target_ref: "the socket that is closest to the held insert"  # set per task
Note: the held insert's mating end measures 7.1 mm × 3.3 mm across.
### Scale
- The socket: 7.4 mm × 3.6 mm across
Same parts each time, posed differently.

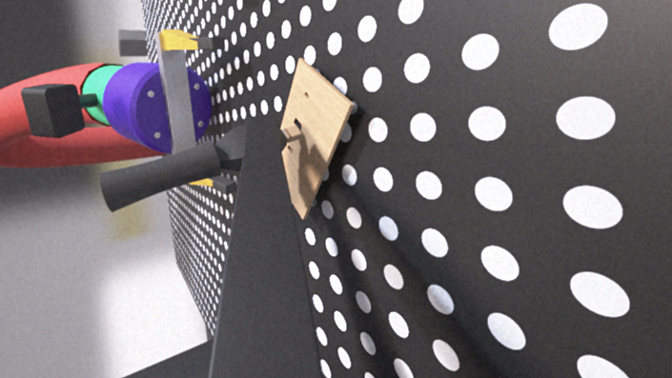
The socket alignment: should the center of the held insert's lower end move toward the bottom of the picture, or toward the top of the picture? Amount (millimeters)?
Up, 3 mm

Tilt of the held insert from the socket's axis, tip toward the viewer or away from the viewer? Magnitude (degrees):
Toward, 7 degrees

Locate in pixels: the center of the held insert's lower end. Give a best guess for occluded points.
(298, 131)

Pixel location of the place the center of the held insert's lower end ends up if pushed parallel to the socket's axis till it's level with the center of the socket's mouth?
(300, 131)

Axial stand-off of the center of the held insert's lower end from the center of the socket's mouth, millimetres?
1 mm

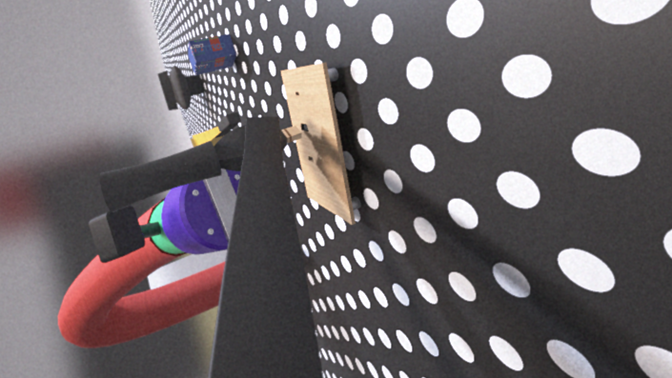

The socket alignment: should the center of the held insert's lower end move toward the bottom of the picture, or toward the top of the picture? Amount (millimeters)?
Up, 1 mm

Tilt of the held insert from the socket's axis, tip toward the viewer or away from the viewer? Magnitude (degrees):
0 degrees

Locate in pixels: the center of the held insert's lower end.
(298, 131)

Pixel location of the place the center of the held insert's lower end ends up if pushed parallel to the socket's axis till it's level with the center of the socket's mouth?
(303, 129)

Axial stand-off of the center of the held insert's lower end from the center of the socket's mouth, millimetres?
3 mm

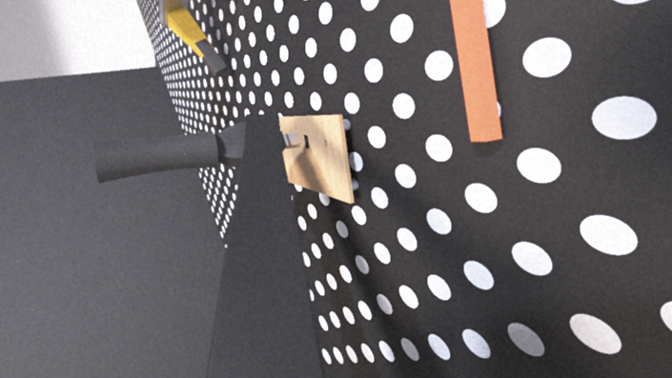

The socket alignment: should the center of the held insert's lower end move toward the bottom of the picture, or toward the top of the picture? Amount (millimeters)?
Down, 2 mm

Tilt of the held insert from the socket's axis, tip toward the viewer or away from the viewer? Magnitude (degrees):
Toward, 2 degrees

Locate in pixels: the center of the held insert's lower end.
(297, 139)

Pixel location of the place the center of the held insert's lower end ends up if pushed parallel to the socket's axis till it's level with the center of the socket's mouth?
(311, 136)

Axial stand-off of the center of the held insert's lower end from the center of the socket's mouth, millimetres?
7 mm

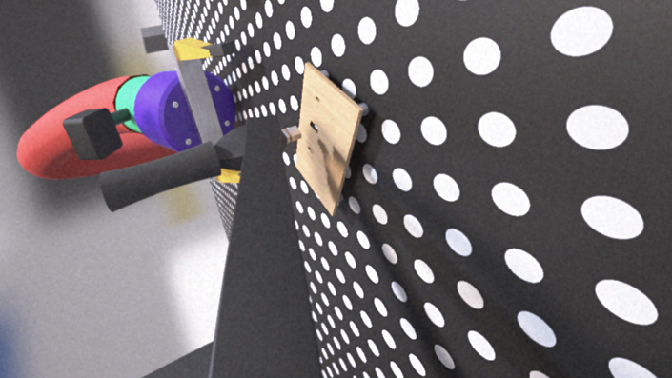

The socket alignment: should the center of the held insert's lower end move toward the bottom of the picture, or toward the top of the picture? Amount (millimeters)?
0 mm

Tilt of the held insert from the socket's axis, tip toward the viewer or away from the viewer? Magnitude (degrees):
0 degrees

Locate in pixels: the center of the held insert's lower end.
(298, 131)

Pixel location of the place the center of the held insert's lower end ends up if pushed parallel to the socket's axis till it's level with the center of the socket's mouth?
(313, 126)

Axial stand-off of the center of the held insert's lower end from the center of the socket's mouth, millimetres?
8 mm
